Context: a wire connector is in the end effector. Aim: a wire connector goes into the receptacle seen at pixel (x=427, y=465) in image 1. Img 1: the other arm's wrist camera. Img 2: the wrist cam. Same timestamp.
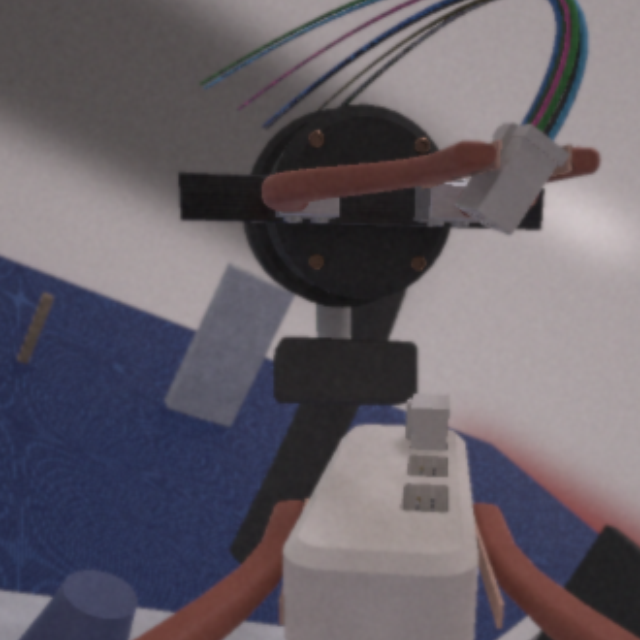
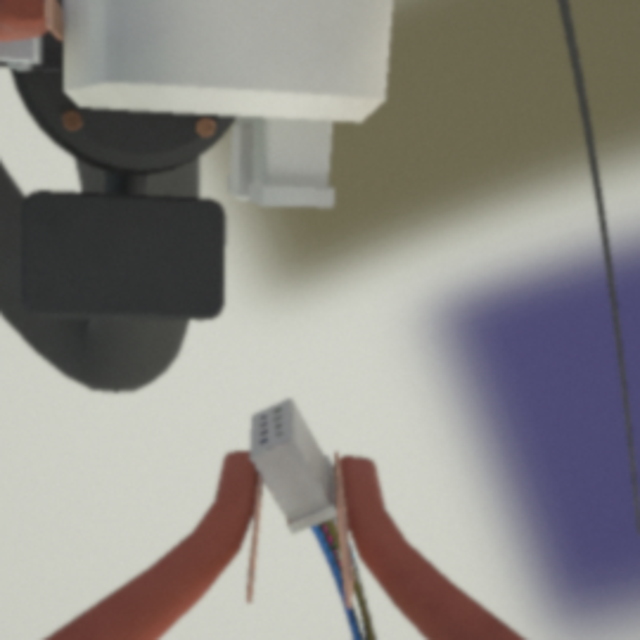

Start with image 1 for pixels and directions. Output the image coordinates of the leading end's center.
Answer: (481, 219)

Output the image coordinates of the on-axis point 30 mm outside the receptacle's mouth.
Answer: (434, 309)

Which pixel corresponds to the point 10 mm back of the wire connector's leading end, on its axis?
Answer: (515, 166)

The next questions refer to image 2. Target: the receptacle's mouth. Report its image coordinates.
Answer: (241, 115)

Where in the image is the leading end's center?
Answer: (271, 425)

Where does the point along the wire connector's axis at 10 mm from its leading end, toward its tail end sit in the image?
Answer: (299, 474)

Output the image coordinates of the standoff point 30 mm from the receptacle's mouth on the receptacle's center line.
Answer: (234, 336)

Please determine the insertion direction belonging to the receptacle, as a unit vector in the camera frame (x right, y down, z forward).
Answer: [0.05, -0.96, -0.27]

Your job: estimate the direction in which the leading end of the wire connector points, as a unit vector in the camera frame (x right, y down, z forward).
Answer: [-0.45, -0.81, -0.38]

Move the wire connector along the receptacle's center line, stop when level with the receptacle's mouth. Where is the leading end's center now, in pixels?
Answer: (285, 117)

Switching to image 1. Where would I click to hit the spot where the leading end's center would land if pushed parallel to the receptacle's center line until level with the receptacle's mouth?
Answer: (467, 474)

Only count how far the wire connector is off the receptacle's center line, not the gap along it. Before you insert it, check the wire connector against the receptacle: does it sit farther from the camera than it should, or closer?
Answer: Closer

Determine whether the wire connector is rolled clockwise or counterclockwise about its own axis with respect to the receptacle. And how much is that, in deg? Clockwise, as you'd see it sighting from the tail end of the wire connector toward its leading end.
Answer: 19° counterclockwise

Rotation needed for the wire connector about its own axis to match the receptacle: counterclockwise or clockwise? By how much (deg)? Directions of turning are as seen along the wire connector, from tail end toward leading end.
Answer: 19° clockwise

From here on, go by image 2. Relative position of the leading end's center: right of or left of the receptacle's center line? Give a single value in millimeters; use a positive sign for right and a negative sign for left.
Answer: 5.9

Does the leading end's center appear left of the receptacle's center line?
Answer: no
